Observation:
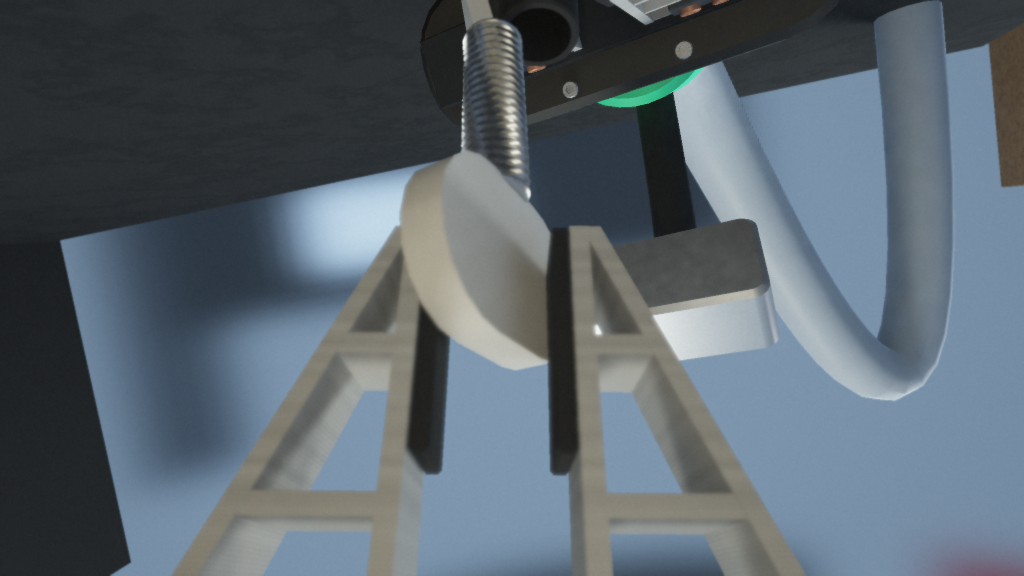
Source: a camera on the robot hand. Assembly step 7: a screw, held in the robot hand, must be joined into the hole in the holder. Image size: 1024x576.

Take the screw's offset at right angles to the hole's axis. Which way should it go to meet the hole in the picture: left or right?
Right

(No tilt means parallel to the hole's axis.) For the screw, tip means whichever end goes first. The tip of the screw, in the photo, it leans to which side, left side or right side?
left
